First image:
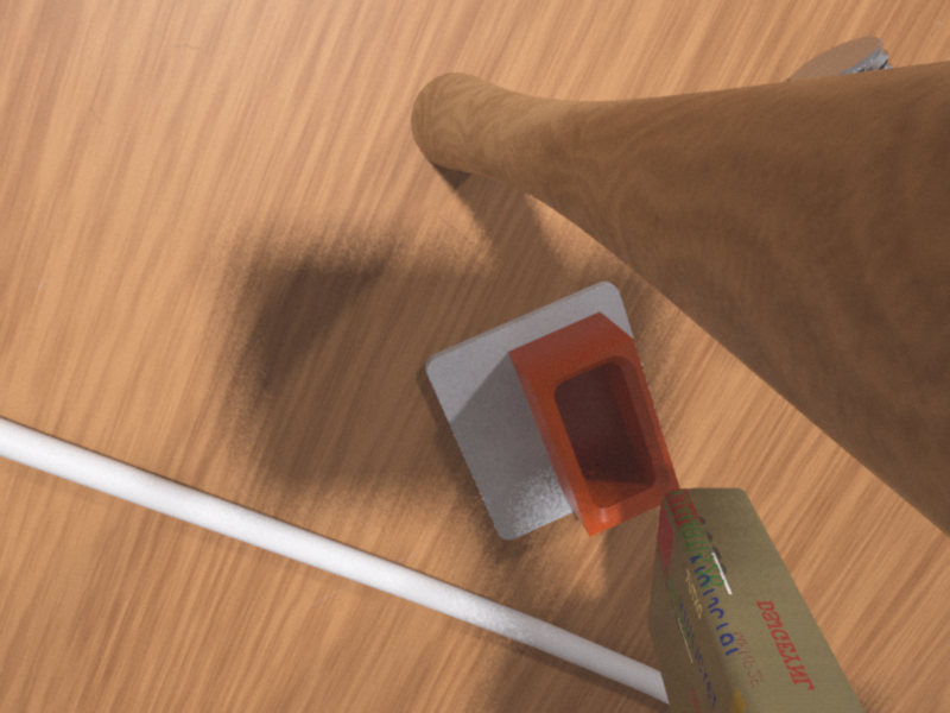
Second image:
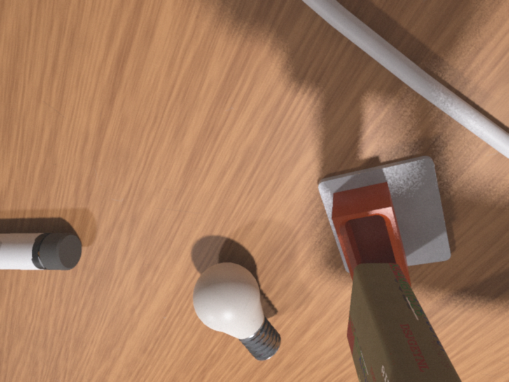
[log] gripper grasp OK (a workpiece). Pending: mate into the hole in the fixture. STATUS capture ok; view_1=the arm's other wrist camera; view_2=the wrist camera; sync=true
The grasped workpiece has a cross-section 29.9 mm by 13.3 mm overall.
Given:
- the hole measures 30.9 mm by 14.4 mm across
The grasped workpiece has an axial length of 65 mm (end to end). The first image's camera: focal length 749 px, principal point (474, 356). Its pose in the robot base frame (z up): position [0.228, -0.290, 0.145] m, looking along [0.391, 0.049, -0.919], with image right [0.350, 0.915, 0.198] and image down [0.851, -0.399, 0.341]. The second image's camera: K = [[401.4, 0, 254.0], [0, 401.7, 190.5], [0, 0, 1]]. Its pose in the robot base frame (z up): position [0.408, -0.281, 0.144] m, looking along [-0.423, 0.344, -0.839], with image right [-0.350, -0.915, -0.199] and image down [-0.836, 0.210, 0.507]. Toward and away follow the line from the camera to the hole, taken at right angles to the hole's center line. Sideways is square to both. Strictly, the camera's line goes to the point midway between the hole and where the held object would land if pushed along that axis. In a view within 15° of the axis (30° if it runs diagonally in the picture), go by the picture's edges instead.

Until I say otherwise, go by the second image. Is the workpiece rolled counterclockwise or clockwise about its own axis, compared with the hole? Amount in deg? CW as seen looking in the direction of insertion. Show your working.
Across its tip, its midline runs from (349, 303) to (394, 302)
Matched to the hole, that would run from (350, 309) to (393, 297)
So it's rolled about 19° clockwise
Final answer: clockwise, 19°
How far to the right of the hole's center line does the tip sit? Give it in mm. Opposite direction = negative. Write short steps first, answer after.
Tip at (371, 303), hole at (372, 253)
Gap along the axis ≈ 31.5 mm
Pushed straight in, it lands at (367, 239)
Its miss has a component of 3.7 px left
Scale that way ≈ 2.8 px/mm
Offset = 3.7 / 2.8 = 1.3 mm
Final answer: -1.3
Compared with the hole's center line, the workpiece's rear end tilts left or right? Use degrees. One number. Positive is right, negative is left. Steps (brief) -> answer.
Tip at (371, 303)
20 mm back along its center line: (392, 356)
If it were straight, that would be at (375, 360)
The difference has a component of 17.2 px right
At about 4.05 px/mm, that's 17.2 / 4.05 = 4.2 mm
Its rear end leans asin(4.2 / 20) = 12° that way, so its tip points left
Final answer: 12
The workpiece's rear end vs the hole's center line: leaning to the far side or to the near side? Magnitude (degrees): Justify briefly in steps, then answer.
If it were straight, the workpiece would be seen about 46° from end-on
It's seen about 44° from end-on
Its rear end leans 46 - 44 = 2° to the near side, so its tip points to the far side
Final answer: near side, 2°
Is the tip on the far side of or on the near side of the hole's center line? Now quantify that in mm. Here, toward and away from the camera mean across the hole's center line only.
near side, 6.6 mm
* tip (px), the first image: (694, 562)
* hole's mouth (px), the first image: (610, 442)
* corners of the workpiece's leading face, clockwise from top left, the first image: (661, 487), (749, 485), (724, 630), (645, 631)
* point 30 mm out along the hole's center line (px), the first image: (679, 526)
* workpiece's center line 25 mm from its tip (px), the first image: (744, 692)
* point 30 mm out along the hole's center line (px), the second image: (377, 315)
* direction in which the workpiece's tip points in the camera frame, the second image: [0.00, -0.43, 0.90]
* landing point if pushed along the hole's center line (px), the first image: (621, 469)
